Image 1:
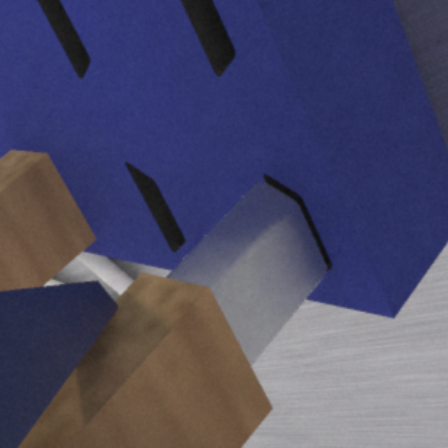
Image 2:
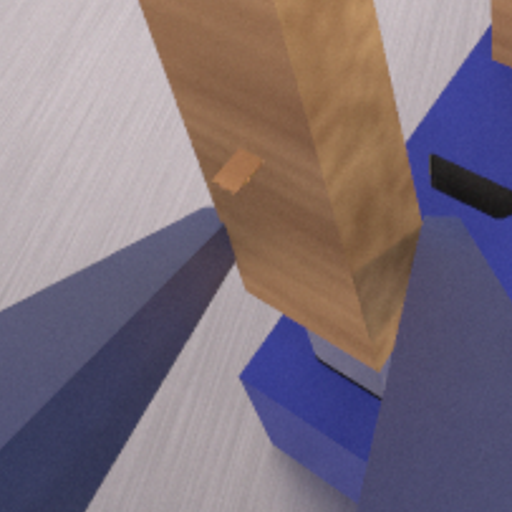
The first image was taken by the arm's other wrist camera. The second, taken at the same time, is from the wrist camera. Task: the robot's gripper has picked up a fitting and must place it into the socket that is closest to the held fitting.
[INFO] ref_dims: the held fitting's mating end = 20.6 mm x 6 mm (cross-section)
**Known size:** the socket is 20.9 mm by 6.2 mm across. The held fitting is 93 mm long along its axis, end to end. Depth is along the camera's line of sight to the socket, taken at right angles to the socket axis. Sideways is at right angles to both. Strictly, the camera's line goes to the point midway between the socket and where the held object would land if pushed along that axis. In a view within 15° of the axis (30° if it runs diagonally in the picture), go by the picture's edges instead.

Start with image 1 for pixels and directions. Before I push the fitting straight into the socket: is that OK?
Yes. It's lined up and straight, so guide it straight in.
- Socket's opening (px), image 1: (302, 229)
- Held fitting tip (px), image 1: (298, 234)
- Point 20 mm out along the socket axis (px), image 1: (222, 321)
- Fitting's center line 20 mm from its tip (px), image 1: (218, 326)
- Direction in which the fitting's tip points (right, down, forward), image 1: [0.59, -0.54, 0.60]
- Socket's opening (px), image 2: (363, 364)
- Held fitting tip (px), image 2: (362, 361)
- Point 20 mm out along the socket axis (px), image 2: (344, 298)
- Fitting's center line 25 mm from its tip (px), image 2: (337, 277)
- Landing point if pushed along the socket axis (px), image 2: (363, 364)
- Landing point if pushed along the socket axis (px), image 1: (302, 229)
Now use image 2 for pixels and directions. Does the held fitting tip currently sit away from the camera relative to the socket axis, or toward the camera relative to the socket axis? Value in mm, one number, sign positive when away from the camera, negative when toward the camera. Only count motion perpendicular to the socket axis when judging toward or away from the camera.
-0.1
